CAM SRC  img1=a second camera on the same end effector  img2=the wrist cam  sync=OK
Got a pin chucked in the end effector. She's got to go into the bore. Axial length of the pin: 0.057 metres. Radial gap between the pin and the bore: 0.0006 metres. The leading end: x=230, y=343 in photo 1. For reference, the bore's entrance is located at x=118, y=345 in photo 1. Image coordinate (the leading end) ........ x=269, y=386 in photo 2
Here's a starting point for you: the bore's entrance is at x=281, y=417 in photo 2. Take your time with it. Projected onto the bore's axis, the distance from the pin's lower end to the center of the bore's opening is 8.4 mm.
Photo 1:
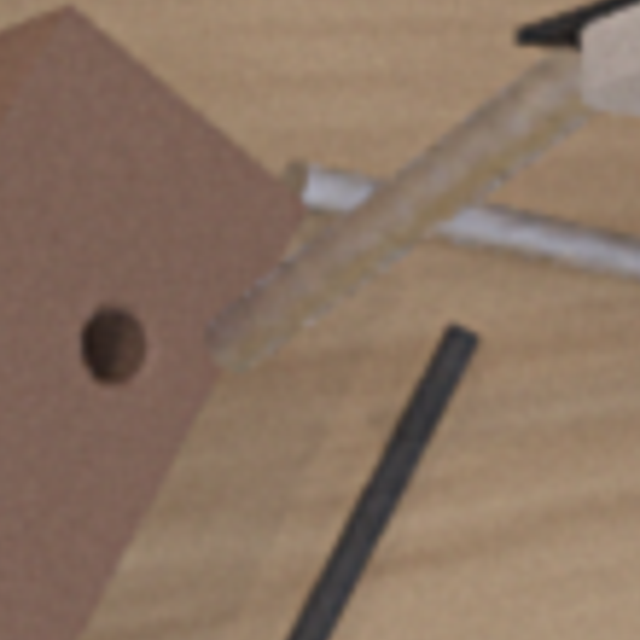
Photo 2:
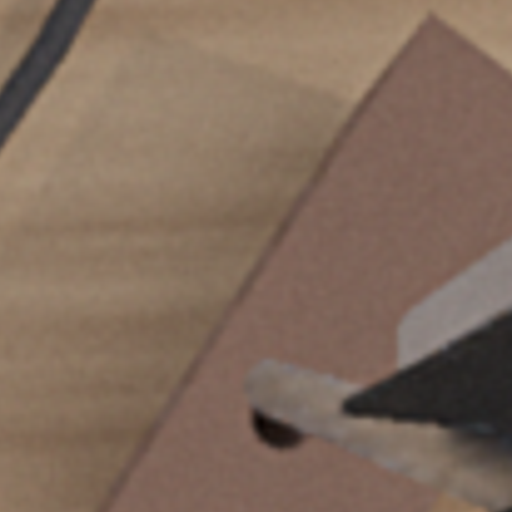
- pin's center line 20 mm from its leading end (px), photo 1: x=409, y=207
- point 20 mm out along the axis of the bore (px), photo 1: x=280, y=338
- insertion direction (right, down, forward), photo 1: [-0.50, 0.00, 0.86]
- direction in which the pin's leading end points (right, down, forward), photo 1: [-0.49, 0.39, 0.78]
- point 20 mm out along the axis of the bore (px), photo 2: x=369, y=342
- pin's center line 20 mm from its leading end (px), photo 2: x=345, y=414
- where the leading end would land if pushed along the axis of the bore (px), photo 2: x=238, y=415
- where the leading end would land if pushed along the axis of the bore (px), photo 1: x=166, y=346

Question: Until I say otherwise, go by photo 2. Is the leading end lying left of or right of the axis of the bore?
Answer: left

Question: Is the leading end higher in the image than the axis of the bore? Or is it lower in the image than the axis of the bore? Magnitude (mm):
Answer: 0.0 mm

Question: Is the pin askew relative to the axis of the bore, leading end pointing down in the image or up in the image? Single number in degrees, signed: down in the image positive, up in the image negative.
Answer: -23

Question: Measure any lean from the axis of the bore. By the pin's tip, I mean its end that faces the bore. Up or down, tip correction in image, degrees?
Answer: Down 23°
